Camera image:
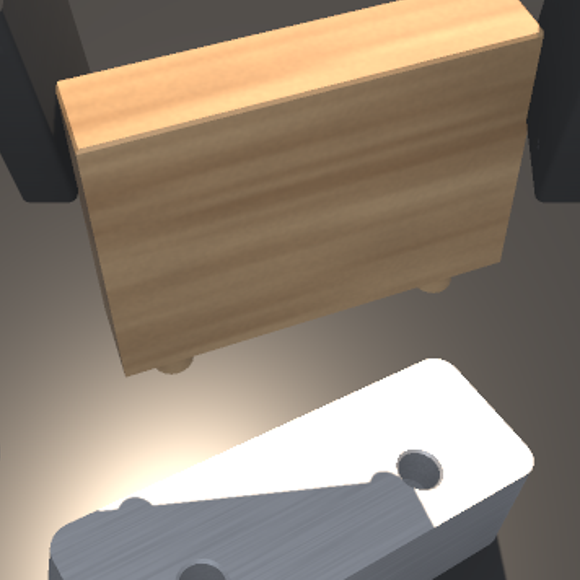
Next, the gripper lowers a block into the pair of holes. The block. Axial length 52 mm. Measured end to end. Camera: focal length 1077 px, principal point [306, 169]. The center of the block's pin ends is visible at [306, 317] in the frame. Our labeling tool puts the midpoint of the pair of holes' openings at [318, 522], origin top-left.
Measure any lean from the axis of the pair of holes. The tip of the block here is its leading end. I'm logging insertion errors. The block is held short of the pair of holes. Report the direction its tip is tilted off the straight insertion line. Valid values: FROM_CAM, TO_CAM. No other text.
FROM_CAM
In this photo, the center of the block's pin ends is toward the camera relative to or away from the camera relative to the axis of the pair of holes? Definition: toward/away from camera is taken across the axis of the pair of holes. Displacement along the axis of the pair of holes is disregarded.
away
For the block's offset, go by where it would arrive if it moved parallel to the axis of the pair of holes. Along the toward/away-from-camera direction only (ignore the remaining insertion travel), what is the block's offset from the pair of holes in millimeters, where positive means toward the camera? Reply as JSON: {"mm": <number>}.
{"mm": -15.8}
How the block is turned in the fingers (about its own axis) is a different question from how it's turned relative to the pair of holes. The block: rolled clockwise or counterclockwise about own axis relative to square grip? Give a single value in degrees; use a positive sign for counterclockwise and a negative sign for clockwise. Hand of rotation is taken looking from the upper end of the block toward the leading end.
+21
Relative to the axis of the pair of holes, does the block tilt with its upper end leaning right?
no
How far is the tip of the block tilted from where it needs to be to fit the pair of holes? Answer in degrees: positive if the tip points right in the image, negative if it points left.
+8°
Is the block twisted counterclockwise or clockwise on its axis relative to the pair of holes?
clockwise
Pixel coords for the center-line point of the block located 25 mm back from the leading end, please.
[306, 208]
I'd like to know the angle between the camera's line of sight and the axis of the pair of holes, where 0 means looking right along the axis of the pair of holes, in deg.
34
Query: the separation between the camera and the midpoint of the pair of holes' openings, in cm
17.3 cm
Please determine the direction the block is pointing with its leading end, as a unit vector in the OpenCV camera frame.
[0.00, 0.69, 0.73]
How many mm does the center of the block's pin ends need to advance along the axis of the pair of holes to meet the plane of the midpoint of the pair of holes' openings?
25.4 mm
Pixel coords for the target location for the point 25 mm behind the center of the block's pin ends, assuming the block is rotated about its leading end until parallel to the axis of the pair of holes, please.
[340, 193]
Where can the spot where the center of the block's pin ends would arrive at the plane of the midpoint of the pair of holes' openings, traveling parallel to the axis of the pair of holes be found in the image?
[277, 422]
